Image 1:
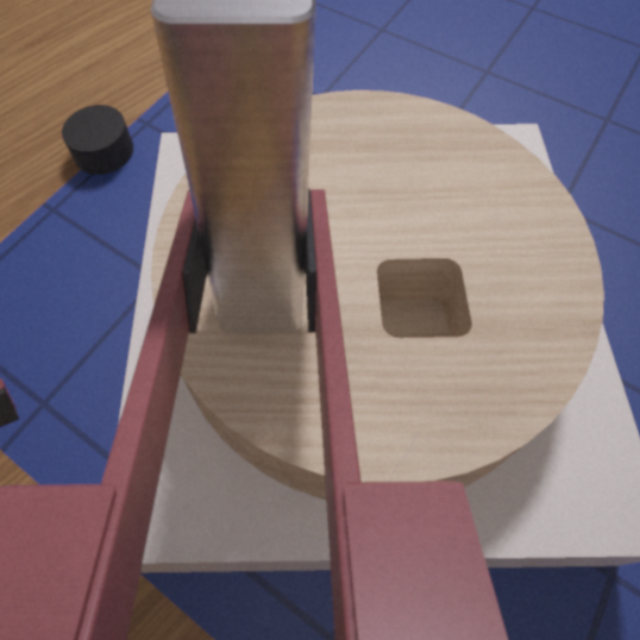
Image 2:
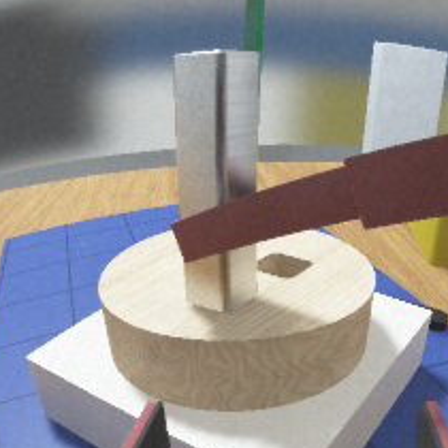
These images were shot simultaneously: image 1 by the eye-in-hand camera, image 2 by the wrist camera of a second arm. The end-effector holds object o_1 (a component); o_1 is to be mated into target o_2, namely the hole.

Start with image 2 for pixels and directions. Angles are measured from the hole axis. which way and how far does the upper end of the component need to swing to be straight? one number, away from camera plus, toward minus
-3°
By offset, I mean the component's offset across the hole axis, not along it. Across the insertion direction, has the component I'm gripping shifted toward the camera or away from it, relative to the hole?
It has shifted toward the camera.
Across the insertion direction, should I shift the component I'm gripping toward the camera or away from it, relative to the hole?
I should shift it away from the camera.
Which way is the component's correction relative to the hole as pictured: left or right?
Right
